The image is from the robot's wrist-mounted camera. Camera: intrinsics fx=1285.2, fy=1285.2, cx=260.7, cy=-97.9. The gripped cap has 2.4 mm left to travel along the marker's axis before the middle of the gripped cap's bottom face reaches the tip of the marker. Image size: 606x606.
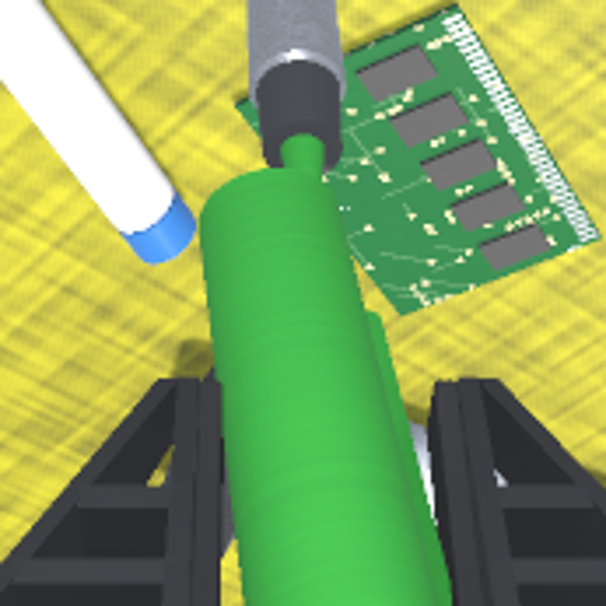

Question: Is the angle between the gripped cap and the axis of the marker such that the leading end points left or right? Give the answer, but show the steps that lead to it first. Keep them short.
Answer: Leading end at (268, 217)
30 mm back along its center line: (327, 533)
If it were straight, that would be at (283, 539)
The difference has a component of 43.8 px right
At about 14.21 px/mm, that's 43.8 / 14.21 = 3.1 mm
Its rear end leans asin(3.1 / 30) = 6° that way, so its leading end points left
Final answer: left

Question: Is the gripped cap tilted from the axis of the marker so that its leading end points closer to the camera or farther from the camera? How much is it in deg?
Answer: 0°

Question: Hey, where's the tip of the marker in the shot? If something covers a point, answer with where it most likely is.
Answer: (306, 194)

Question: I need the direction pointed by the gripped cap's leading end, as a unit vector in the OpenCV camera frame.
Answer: [-0.13, -0.54, 0.83]

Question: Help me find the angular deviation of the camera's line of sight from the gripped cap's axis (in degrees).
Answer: 47°

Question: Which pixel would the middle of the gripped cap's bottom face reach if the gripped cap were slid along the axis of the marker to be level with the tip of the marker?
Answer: (267, 197)

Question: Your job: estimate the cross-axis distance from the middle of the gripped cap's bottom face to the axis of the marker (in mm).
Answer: 3.5 mm
